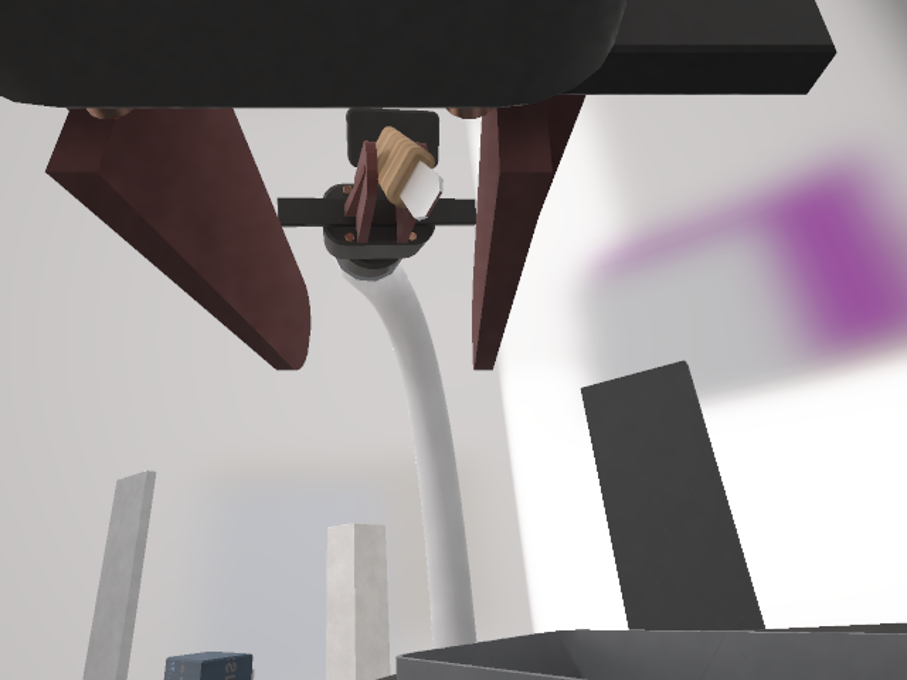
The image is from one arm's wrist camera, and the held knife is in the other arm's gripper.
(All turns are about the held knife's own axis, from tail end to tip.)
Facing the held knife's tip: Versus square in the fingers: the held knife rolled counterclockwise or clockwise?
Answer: Clockwise
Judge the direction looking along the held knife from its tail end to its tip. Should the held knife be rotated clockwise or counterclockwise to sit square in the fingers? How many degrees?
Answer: Clockwise, 30°
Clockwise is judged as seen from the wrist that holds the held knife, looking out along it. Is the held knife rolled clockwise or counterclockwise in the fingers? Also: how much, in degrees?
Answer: Counterclockwise, 30°
